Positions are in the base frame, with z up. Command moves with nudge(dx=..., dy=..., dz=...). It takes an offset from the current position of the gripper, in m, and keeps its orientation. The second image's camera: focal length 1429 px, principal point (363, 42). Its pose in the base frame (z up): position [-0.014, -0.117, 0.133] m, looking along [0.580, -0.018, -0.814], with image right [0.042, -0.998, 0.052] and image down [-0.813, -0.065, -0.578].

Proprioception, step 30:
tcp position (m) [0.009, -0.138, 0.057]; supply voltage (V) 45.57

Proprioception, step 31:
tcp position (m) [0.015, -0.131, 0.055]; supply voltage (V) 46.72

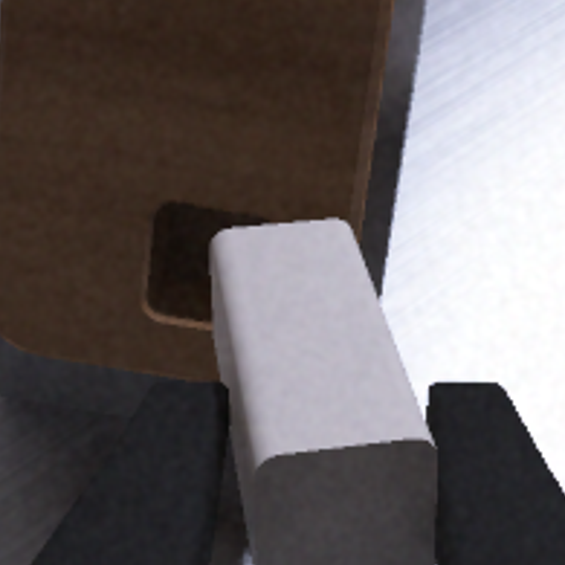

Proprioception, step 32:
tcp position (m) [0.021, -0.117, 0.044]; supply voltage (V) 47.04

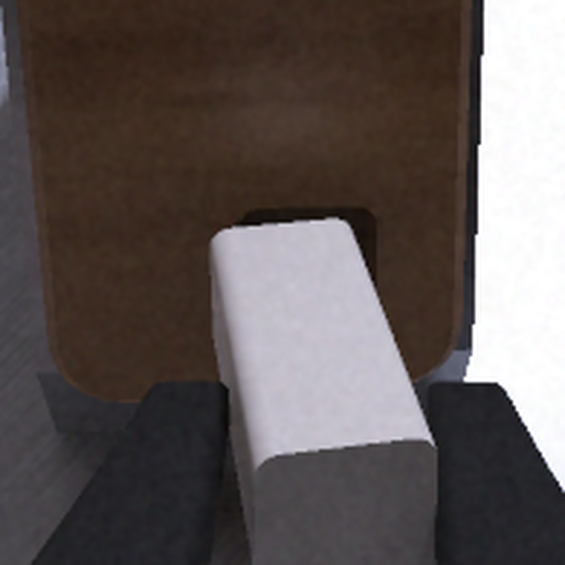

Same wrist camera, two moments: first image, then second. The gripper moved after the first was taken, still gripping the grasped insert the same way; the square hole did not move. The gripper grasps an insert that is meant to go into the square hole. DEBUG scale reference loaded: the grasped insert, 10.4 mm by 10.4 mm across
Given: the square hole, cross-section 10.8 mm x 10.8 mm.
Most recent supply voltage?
47.04 V
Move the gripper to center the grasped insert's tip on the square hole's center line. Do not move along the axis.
nudge(dx=-0.001, dy=-0.002, dz=-0.002)
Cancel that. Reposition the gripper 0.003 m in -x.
nudge(dx=-0.003, dy=0.000, dz=0.000)
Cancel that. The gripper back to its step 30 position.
nudge(dx=-0.012, dy=-0.021, dz=0.013)
